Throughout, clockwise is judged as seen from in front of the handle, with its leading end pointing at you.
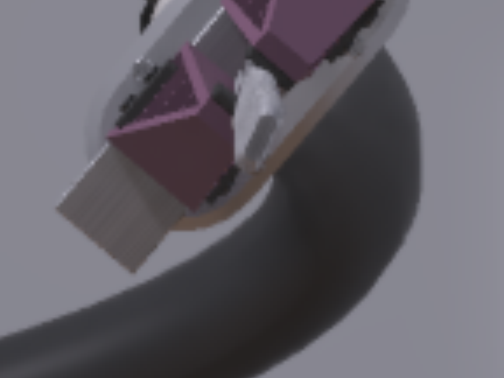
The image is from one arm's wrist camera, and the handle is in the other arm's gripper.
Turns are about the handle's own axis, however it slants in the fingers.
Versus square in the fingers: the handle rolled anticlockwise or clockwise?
Anticlockwise
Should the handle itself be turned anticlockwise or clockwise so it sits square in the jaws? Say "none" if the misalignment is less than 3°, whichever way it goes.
Clockwise
